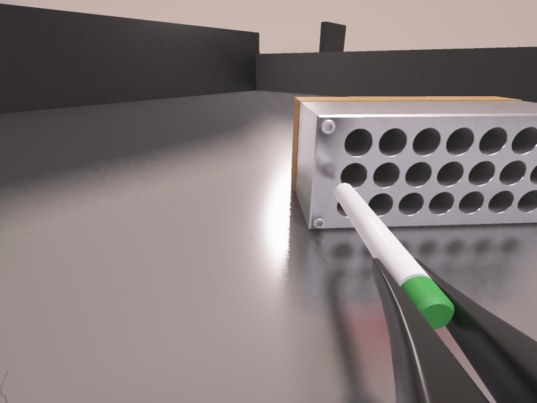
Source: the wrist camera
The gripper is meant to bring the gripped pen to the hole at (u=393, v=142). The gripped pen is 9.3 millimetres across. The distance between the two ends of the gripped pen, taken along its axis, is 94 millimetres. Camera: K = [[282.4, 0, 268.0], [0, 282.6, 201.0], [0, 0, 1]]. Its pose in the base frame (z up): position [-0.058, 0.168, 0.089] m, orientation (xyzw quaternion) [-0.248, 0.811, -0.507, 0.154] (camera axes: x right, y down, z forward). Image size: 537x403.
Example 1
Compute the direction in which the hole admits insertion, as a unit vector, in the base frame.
[0.60, -0.80, 0.00]
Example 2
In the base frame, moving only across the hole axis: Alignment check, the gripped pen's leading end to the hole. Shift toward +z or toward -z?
+z
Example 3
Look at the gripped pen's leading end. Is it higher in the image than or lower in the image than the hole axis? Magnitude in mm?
Lower, 21 mm
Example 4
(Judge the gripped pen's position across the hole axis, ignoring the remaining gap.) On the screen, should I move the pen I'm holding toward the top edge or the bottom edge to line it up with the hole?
top
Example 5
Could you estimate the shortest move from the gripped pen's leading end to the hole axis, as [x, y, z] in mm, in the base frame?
[-22.0, -16.7, 20.9]
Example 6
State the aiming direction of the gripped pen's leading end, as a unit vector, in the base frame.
[0.56, -0.83, -0.07]
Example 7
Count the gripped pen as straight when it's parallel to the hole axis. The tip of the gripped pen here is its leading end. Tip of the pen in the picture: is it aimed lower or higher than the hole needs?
lower
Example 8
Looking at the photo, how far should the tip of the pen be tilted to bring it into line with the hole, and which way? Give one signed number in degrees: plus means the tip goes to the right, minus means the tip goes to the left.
-3°
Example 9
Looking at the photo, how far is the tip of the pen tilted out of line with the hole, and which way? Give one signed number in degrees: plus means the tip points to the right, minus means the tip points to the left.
3°
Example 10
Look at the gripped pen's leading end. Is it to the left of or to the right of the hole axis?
Left
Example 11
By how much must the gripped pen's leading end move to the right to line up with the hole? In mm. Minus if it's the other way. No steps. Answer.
28
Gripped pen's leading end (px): [338, 184]
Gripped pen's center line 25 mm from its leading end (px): [350, 201]
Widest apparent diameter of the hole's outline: 30 px
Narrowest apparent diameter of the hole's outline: 24 px
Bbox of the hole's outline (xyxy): [379, 128, 406, 156]
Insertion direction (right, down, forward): [-0.05, -0.44, 0.90]
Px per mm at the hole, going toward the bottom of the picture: 2.0
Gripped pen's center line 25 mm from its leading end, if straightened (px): [353, 205]
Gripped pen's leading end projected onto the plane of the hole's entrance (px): [336, 181]
